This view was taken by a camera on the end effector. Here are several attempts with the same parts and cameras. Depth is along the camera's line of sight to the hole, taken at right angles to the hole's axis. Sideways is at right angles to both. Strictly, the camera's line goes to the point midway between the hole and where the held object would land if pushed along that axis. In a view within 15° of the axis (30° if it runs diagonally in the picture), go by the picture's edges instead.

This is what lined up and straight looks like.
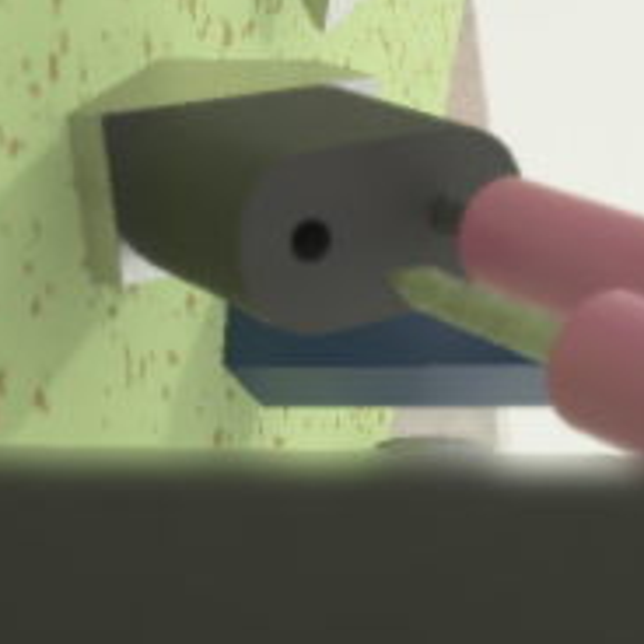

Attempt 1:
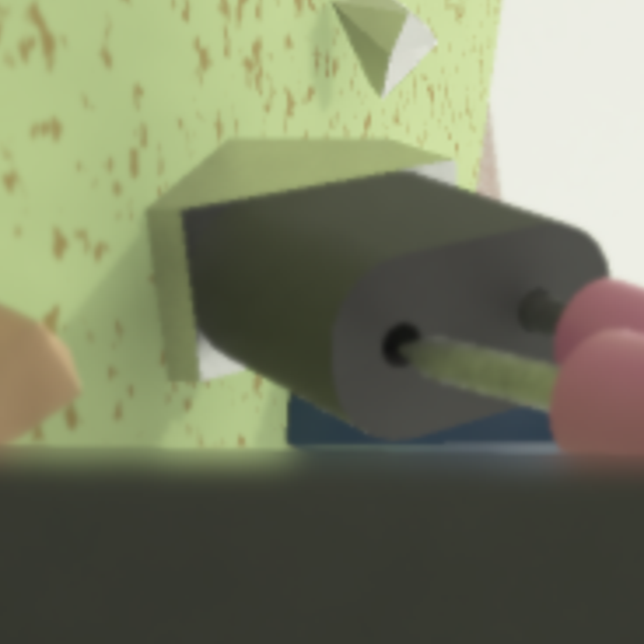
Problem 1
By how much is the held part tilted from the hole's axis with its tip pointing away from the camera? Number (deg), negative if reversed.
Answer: 4
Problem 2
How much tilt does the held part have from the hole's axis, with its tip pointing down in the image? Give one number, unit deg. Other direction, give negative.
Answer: 6
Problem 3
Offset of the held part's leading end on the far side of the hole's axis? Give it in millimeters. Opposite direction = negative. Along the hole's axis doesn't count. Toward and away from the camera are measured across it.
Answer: -1.3
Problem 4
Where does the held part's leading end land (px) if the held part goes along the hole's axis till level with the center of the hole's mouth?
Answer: (390, 344)

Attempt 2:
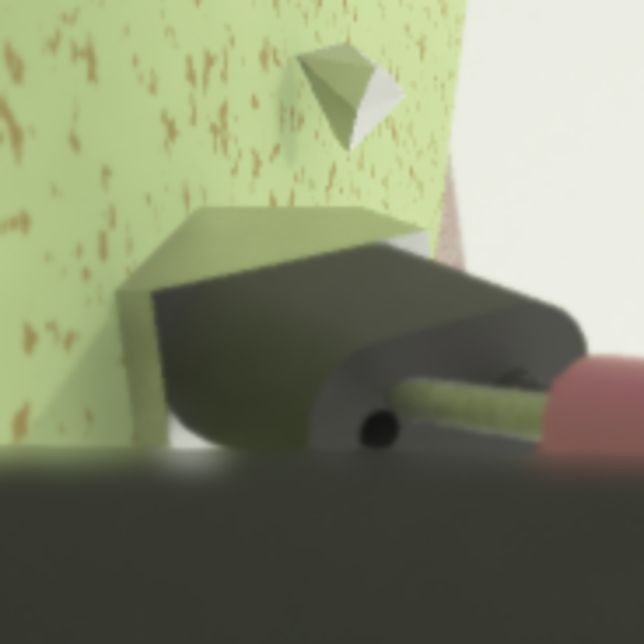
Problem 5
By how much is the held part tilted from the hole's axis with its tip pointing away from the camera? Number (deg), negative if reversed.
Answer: 5
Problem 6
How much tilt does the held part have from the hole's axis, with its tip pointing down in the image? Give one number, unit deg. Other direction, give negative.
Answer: 9
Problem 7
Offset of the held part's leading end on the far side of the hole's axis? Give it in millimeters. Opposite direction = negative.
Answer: -2.2
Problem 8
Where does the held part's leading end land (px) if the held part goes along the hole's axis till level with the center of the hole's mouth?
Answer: (377, 393)

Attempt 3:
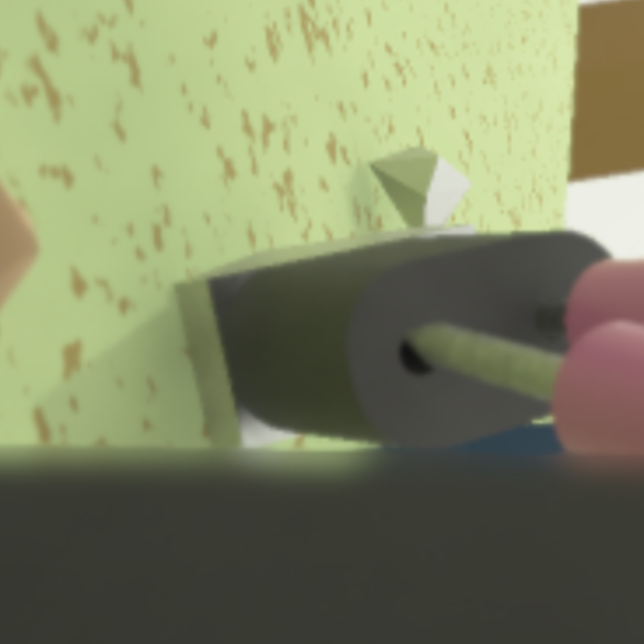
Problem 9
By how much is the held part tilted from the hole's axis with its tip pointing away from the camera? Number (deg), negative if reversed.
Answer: -2
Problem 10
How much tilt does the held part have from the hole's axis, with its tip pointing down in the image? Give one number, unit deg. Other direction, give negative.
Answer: -8
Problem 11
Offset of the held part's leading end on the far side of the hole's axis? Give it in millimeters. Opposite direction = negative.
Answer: -3.1
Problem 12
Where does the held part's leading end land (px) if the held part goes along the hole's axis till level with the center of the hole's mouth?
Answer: (392, 334)

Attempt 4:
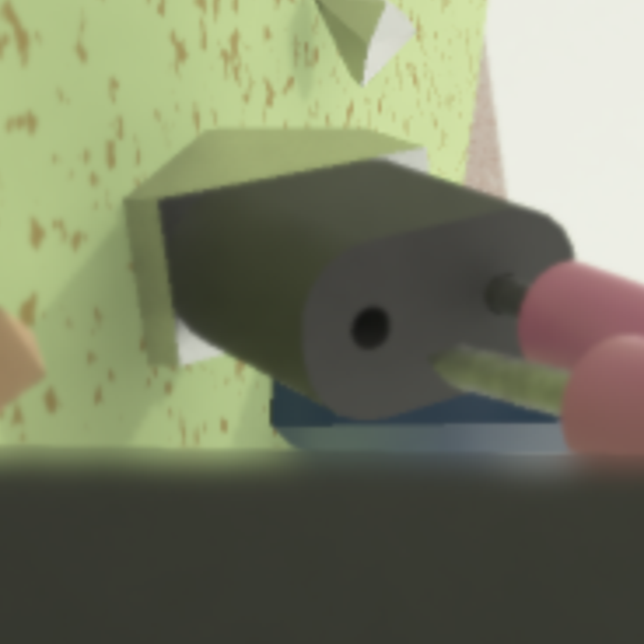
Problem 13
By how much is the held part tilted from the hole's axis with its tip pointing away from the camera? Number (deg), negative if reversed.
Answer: 8
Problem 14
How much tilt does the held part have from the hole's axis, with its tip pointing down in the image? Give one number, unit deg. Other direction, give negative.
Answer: 5
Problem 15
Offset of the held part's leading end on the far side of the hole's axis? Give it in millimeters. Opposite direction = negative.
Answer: 1.1
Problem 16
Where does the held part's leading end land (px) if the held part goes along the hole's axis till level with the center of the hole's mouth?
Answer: (378, 334)

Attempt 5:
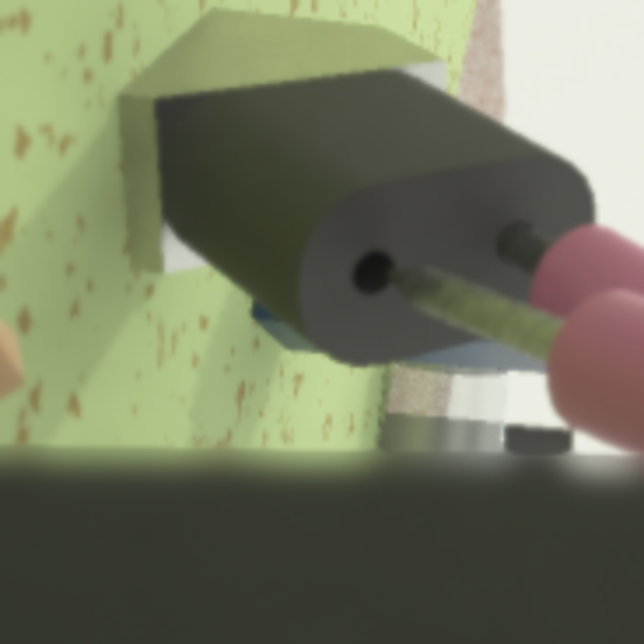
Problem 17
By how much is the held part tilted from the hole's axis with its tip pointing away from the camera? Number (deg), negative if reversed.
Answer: 5
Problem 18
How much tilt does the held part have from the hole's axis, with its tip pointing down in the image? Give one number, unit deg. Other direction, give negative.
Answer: 7
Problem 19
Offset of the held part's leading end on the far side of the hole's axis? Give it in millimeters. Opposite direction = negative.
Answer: 1.0
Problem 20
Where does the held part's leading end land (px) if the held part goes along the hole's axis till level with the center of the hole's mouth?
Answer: (385, 271)

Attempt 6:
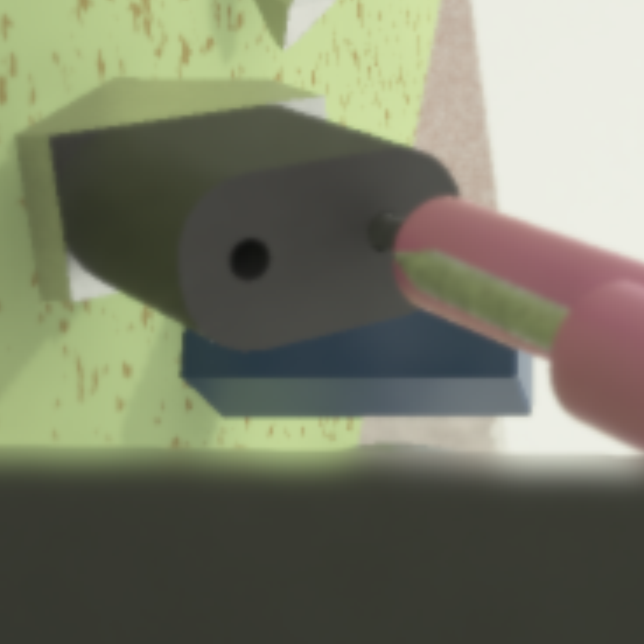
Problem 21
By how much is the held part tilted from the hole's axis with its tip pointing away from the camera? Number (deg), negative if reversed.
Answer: 0
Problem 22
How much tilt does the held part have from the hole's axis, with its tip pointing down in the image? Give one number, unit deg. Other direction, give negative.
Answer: -2
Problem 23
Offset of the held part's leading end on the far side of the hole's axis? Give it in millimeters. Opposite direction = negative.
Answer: 0.5
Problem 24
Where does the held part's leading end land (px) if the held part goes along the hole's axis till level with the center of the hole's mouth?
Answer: (276, 208)
